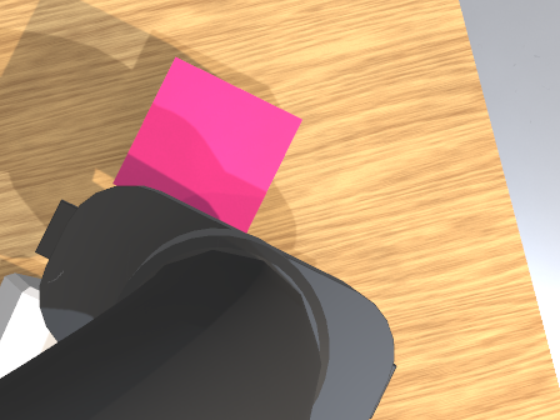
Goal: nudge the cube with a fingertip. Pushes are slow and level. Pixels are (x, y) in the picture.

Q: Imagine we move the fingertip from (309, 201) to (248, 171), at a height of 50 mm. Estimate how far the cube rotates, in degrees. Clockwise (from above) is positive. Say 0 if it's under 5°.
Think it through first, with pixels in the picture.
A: In the picture, it goes mostly left.
The center of mass is at (207, 153).
The push's line passes through the center of mass.
Pushing left, through the center of mass, slides it with almost no turn.
Answer: 0
